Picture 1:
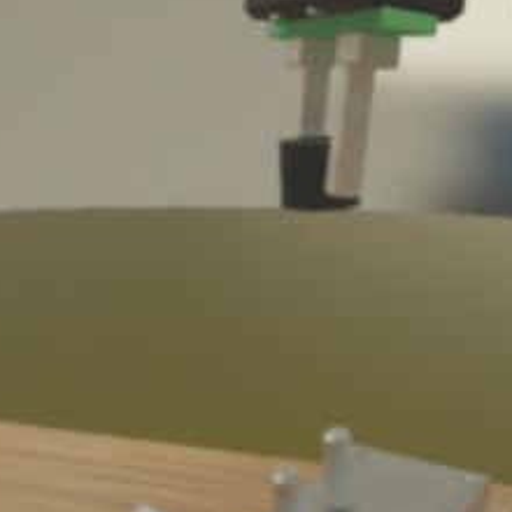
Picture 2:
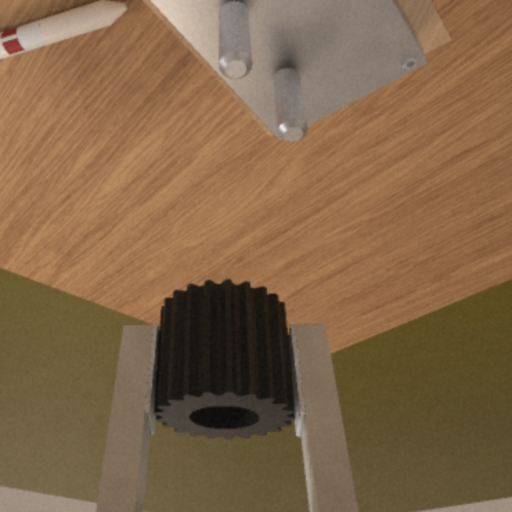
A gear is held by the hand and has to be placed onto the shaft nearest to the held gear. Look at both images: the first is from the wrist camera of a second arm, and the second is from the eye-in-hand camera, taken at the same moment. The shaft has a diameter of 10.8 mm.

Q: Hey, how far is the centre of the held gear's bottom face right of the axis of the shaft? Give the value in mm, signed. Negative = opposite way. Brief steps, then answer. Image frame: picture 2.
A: Leading end at (223, 312), shaft at (235, 69)
Gap along the axis ≈ 86.0 mm
Pushed straight on, it lands at (220, 74)
Its miss has a component of 15.3 px left
Scale that way ≈ 3.12 px/mm
Offset = 15.3 / 3.12 = 4.9 mm
So: -4.9
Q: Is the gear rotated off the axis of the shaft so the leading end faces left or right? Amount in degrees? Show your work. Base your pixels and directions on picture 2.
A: Leading end at (223, 312)
20 mm back along its center line: (224, 400)
If it were straight, that would be at (224, 400)
The difference has a component of 0.0 px left
At about 4.97 px/mm, that's 0.0 / 4.97 = 0.0 mm
Its rear end leans asin(0.0 / 20) = 0° that way
So: 0 degrees
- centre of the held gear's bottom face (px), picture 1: (320, 205)
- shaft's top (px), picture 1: (337, 431)
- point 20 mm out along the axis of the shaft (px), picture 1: (335, 382)
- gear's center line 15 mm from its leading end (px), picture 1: (319, 162)
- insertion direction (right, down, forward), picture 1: [0.01, 0.90, 0.44]
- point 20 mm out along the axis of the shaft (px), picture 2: (237, 110)
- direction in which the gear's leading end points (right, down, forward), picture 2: [0.03, -0.78, 0.62]
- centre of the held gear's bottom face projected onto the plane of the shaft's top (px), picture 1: (327, 427)
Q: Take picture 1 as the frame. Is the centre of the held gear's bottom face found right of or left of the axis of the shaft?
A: left
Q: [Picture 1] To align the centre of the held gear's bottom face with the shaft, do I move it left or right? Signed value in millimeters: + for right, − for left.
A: 3.6
